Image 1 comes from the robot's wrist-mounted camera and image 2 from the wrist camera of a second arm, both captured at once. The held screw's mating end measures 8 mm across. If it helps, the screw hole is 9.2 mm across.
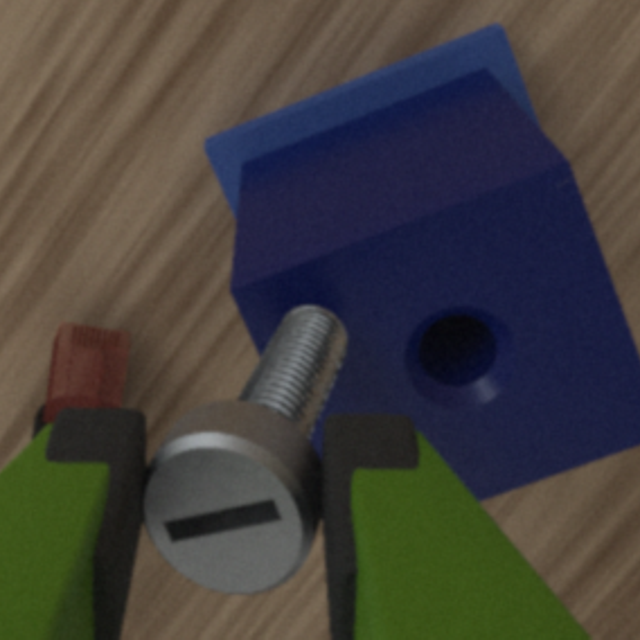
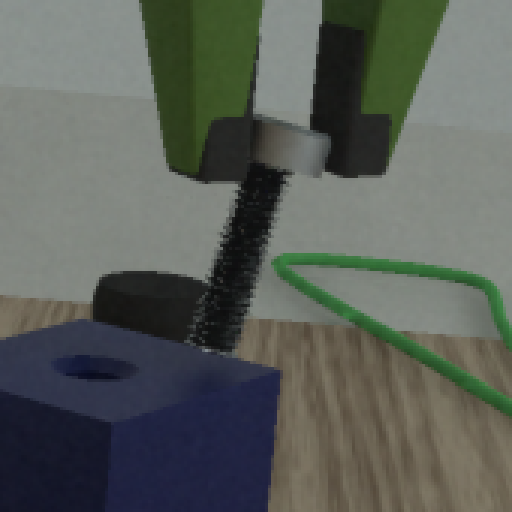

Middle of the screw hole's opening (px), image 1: (460, 358)
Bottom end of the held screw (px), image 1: (314, 336)
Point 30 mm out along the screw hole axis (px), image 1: (516, 518)
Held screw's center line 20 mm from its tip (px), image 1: (266, 430)
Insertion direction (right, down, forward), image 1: [0.01, -0.24, 0.97]
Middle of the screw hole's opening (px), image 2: (94, 368)
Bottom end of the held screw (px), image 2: (210, 350)
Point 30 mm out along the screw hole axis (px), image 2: (110, 160)
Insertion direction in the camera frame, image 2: [-0.05, 0.96, 0.26]
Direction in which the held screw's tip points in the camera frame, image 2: [-0.28, 0.95, 0.13]
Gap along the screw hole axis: 2.4 mm
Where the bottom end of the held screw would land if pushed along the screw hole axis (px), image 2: (209, 366)
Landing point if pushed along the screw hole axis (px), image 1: (313, 327)

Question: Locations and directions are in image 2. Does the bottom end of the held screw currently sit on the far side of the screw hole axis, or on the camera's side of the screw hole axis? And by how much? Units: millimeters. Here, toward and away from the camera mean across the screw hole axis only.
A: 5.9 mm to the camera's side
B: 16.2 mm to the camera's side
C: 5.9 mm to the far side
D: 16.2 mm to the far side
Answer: C

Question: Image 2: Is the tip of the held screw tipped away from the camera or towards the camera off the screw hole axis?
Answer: Towards

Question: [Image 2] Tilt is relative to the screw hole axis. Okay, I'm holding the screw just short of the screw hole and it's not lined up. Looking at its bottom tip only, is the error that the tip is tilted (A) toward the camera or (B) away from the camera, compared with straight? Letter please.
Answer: A
